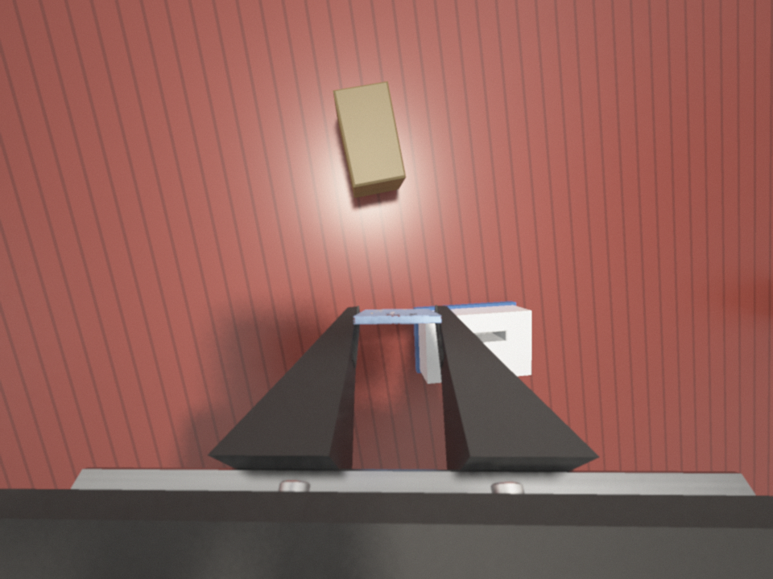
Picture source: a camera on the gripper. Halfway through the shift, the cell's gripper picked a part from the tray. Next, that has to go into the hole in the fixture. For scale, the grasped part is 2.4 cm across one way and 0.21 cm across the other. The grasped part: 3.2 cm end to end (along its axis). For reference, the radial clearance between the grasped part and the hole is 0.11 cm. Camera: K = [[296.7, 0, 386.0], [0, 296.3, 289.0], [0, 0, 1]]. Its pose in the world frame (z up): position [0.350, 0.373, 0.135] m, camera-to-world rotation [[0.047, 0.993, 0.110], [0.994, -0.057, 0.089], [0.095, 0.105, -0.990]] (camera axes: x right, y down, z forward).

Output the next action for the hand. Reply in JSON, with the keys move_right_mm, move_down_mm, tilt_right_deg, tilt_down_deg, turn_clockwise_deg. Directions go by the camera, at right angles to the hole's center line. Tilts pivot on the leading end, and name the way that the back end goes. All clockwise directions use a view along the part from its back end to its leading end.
{"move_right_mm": 33.7, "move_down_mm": 12.6, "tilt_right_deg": 7, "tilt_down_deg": 6, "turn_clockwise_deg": -2}

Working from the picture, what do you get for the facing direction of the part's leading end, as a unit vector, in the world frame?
[0.12, 0.12, -0.99]

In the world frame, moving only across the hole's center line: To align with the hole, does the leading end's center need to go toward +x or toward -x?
+x

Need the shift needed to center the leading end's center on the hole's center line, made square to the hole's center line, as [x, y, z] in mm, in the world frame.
[14.2, 33.1, 0.0]

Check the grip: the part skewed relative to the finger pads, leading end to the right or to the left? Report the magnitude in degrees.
0°

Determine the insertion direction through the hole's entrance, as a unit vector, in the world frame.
[0.00, 0.00, -1.00]

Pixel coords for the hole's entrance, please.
(476, 338)

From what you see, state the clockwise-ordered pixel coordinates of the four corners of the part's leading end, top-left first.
(365, 309), (428, 308), (428, 314), (365, 315)

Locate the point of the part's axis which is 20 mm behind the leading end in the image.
(397, 316)

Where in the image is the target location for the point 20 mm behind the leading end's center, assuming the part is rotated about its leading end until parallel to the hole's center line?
(405, 323)

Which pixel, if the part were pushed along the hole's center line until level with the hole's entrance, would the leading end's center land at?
(395, 309)

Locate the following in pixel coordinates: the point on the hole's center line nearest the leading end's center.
(481, 341)
